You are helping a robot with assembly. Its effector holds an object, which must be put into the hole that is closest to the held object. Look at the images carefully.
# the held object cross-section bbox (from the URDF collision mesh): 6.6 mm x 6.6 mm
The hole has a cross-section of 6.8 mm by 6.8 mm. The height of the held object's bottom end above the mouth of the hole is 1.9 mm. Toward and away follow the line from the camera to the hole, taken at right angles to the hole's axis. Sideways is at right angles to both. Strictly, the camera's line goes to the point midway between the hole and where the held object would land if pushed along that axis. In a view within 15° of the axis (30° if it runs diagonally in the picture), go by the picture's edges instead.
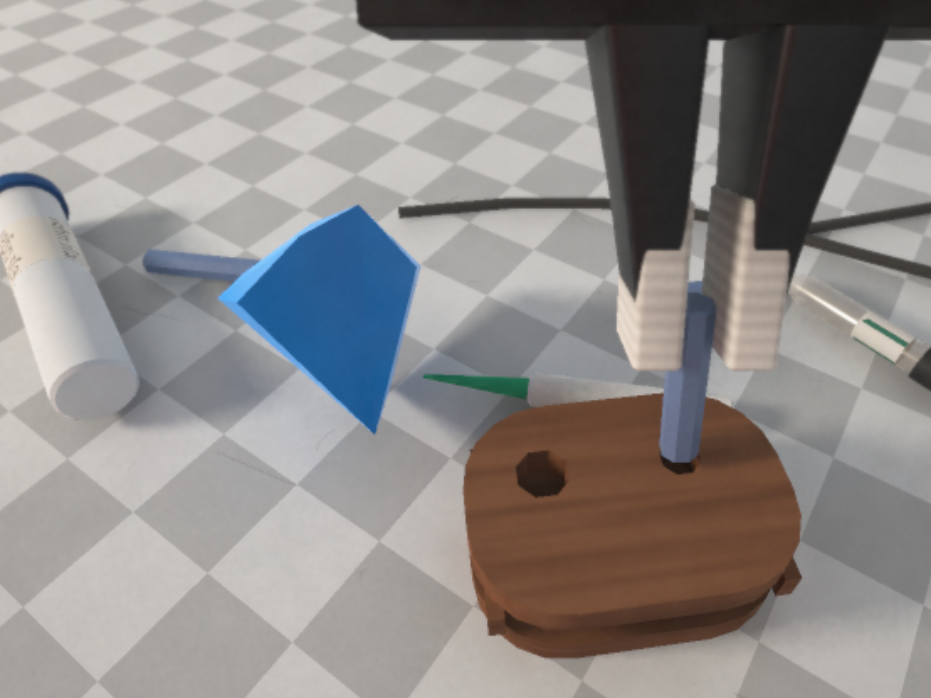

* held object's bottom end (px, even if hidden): (678, 451)
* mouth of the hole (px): (680, 456)
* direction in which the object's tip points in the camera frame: [0.06, 0.82, 0.58]
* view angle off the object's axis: 45°
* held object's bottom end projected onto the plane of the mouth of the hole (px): (676, 457)

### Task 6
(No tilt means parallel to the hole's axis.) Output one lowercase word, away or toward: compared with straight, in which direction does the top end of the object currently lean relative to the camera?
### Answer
away

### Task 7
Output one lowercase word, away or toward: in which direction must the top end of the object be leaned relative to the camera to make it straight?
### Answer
toward

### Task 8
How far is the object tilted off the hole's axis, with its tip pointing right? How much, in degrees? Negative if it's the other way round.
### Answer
8

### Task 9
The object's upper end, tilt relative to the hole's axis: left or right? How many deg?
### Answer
8° left
